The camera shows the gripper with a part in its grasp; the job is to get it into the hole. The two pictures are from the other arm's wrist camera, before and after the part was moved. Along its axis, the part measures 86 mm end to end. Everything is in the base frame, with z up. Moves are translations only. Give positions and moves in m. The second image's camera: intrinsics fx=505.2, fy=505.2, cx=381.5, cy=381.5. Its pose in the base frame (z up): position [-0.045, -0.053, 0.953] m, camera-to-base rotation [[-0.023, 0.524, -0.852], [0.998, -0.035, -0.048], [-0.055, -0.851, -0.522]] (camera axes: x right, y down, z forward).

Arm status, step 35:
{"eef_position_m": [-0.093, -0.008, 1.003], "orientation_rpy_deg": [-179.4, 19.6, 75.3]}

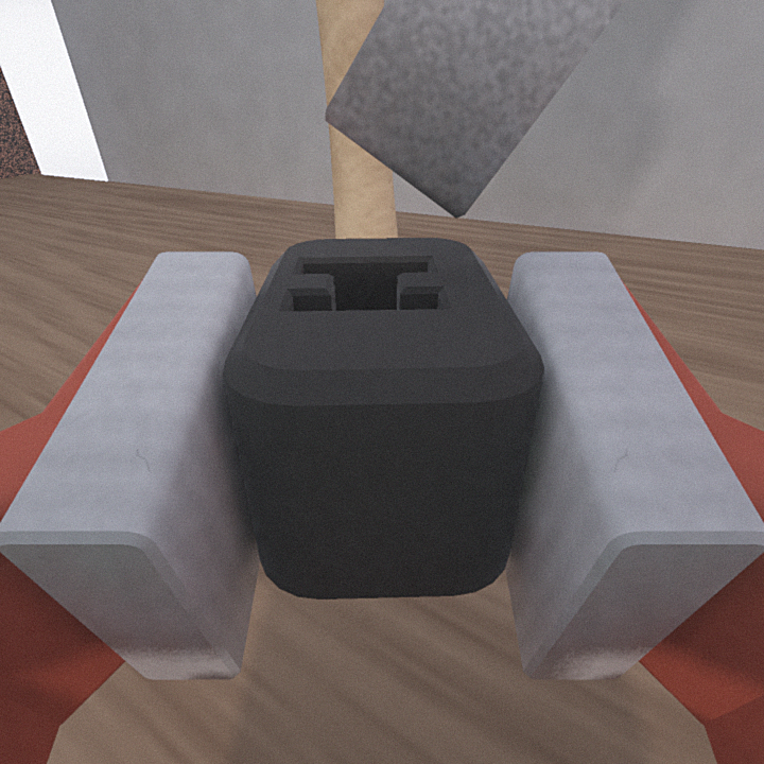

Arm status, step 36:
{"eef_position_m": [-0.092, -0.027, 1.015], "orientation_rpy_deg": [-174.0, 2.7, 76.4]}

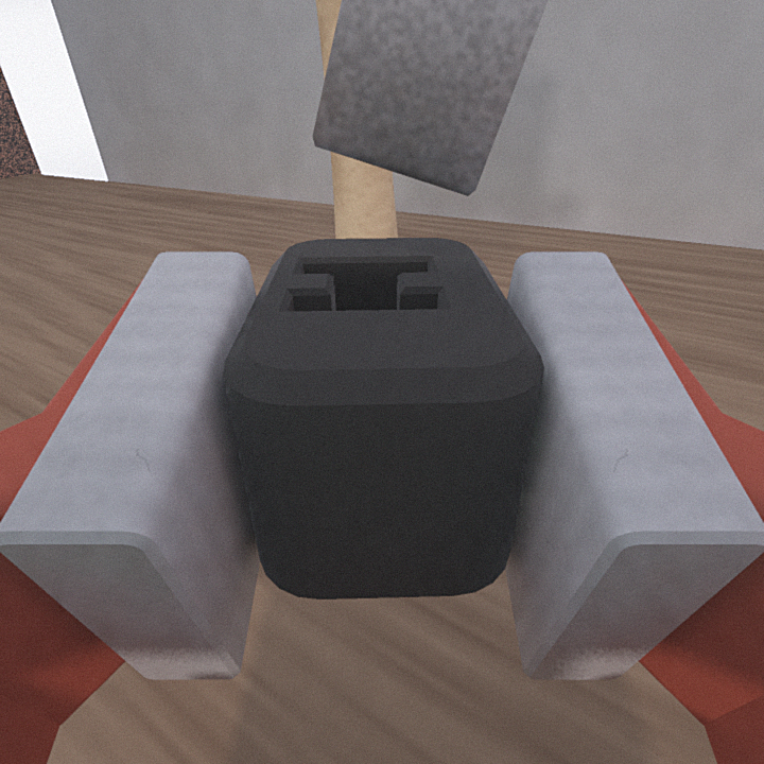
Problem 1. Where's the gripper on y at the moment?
-0.027 m

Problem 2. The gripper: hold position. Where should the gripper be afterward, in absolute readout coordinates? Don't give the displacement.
[-0.092, -0.027, 1.015]

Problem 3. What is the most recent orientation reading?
[-174.0, 2.7, 76.4]
